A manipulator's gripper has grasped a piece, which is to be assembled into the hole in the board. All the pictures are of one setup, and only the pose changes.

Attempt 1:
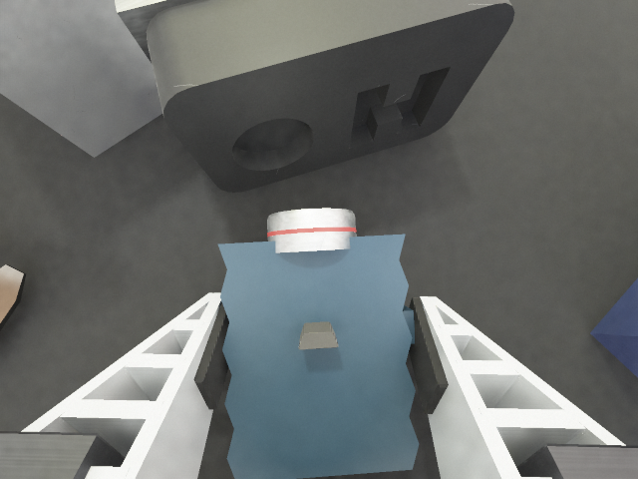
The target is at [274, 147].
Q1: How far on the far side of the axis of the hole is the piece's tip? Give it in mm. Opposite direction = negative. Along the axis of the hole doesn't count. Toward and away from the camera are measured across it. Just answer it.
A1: 1.0
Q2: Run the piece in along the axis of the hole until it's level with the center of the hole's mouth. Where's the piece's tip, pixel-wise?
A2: [287, 145]

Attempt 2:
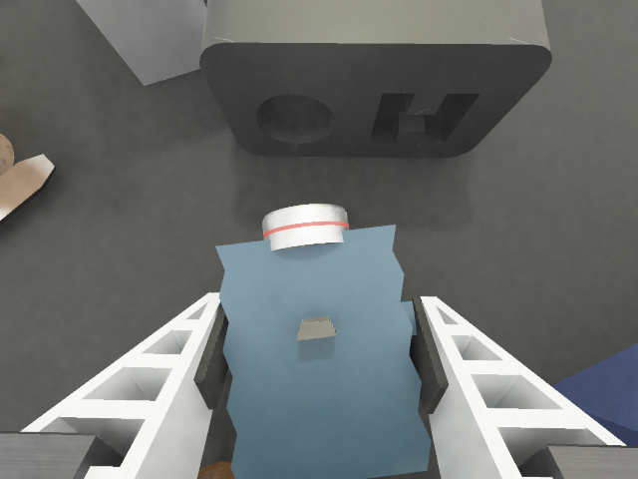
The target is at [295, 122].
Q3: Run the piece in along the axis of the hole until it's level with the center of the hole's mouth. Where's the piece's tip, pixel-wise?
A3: [307, 122]

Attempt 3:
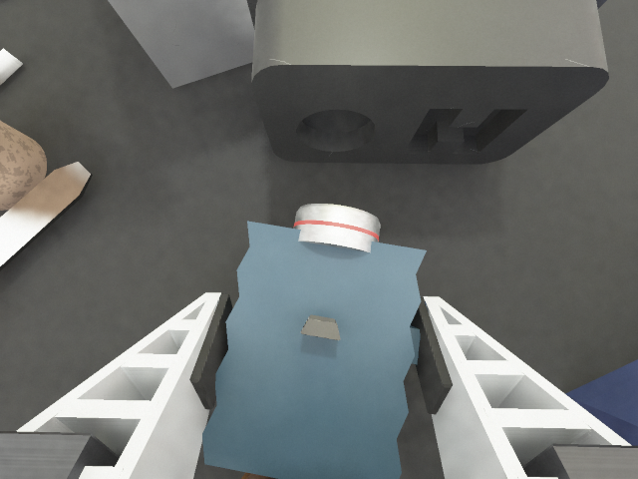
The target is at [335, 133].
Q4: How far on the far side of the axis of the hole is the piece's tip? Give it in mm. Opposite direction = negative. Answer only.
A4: -1.7
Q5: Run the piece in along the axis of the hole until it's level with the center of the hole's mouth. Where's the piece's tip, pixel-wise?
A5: [339, 130]

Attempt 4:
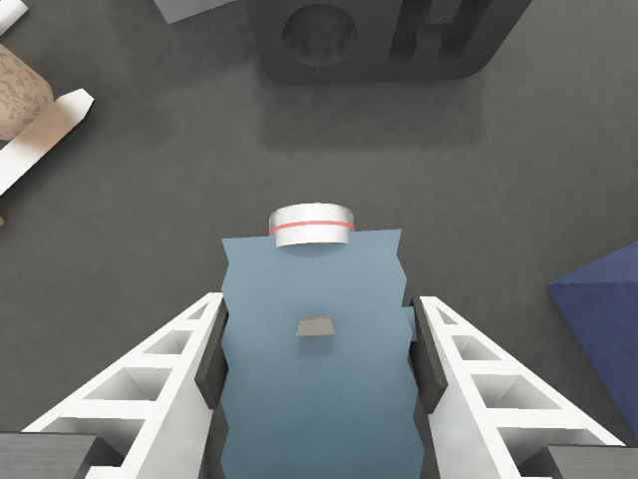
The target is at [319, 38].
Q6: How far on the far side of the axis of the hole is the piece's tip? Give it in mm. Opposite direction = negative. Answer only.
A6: -1.3
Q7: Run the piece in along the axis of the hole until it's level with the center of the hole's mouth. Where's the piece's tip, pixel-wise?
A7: [309, 35]

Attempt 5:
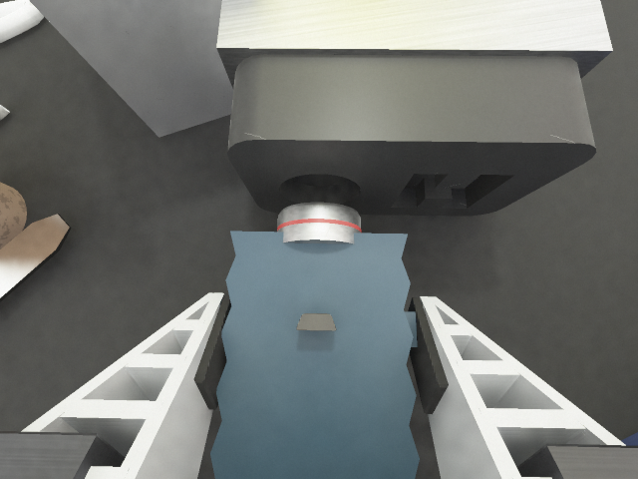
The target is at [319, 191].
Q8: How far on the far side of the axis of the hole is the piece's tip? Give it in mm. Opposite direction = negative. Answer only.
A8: 0.0
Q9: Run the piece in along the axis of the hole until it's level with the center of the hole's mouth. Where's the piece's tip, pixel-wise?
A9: [319, 192]

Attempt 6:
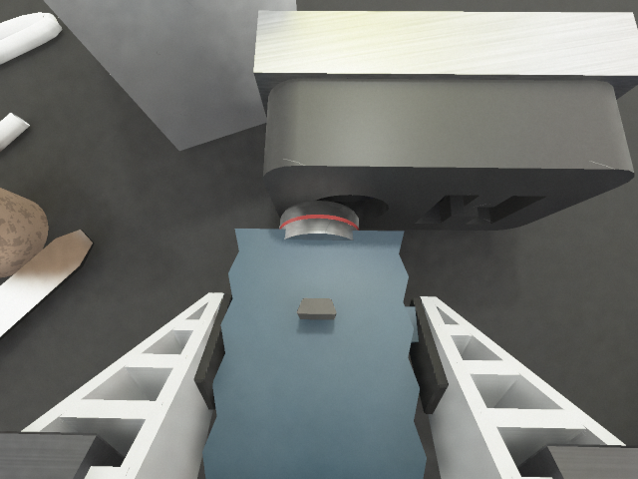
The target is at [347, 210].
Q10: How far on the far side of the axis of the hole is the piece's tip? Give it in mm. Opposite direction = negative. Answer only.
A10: 3.1
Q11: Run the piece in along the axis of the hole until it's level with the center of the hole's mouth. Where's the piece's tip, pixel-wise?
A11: [319, 213]

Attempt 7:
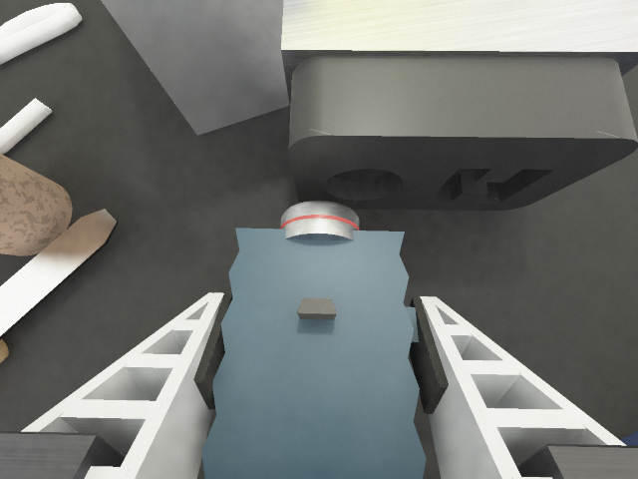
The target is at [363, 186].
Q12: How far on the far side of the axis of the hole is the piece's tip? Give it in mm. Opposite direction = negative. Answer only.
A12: 0.1
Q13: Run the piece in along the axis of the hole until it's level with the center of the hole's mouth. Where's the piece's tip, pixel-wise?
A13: [320, 187]

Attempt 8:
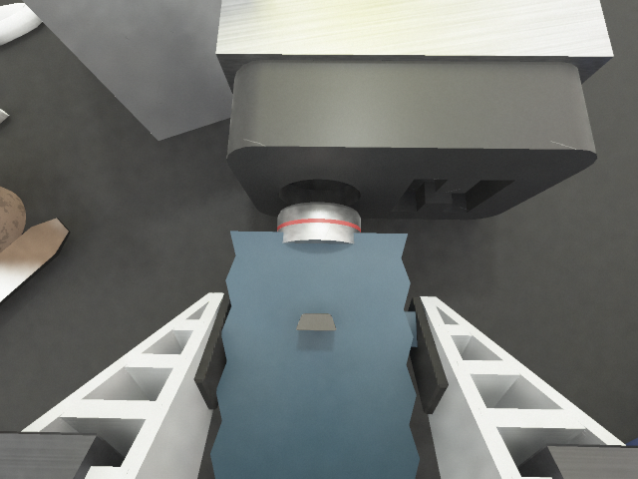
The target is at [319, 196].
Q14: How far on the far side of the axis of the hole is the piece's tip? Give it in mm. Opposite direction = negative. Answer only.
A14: 0.0
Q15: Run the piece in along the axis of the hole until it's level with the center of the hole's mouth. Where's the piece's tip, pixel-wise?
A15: [319, 196]
